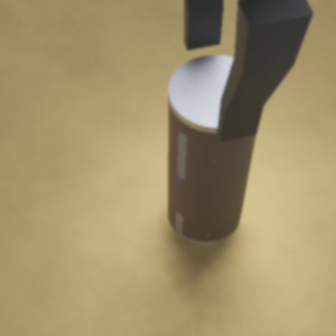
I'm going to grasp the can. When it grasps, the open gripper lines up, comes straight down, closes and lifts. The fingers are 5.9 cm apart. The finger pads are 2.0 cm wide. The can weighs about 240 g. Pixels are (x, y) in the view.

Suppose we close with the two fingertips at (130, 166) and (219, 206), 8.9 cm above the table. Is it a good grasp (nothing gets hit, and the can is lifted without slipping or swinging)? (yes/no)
no
